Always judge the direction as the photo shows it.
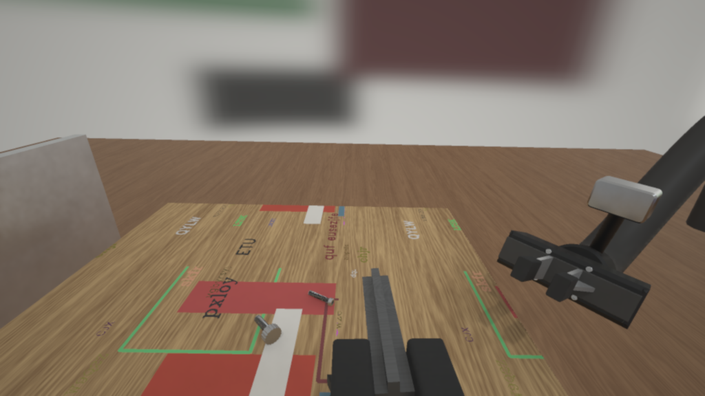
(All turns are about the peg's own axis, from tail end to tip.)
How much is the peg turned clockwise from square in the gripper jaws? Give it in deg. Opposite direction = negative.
-4

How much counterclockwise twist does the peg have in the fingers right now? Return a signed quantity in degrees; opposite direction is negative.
4
